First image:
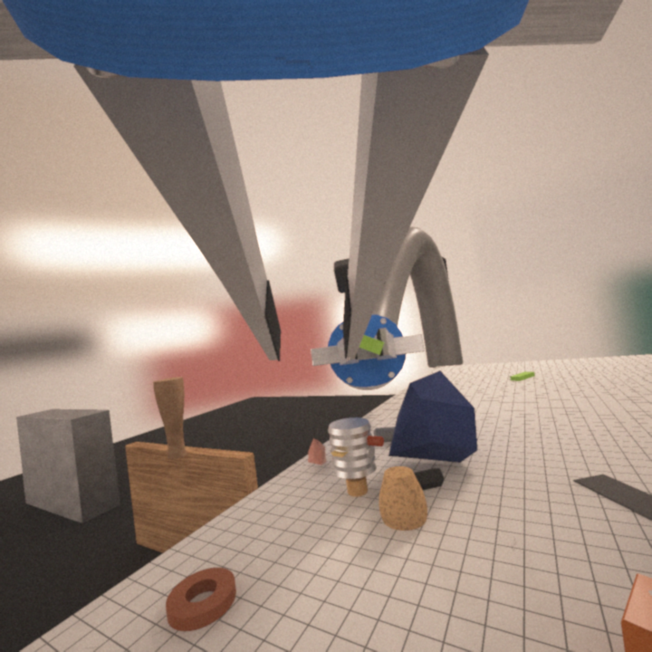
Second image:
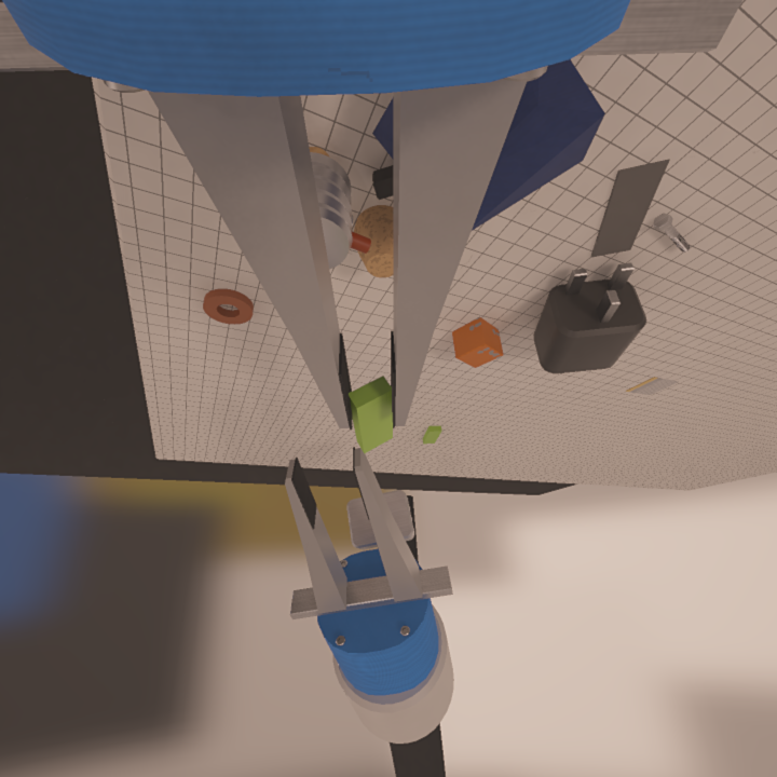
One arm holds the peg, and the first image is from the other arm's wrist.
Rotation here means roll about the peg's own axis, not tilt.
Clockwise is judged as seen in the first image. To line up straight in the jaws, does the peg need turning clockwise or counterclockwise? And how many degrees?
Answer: counterclockwise, 28 deg

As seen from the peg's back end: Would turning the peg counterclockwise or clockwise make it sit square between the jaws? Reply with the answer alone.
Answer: clockwise

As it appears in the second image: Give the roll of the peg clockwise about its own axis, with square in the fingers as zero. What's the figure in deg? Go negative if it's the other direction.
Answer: -28

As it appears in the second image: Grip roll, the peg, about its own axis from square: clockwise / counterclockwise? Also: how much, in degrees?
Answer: counterclockwise, 28 deg
